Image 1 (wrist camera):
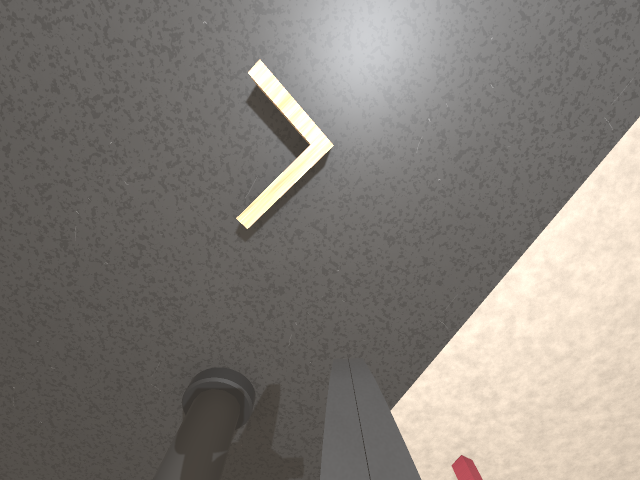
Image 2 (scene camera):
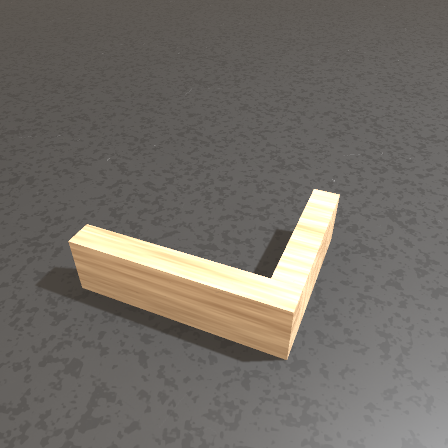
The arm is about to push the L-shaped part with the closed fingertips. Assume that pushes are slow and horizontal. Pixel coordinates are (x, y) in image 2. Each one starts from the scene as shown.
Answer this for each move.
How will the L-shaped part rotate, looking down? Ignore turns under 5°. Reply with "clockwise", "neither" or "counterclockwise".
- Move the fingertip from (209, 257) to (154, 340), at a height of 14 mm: counterclockwise
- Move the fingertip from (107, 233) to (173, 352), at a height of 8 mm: counterclockwise
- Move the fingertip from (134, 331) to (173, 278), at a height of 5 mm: clockwise
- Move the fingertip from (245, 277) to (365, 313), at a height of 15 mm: neither
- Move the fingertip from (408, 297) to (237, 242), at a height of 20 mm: counterclockwise
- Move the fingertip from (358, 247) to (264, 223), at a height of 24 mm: counterclockwise
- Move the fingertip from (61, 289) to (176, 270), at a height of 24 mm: clockwise
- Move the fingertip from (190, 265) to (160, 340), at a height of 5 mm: counterclockwise
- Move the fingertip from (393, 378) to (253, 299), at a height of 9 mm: neither
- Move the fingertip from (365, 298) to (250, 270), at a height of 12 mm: counterclockwise
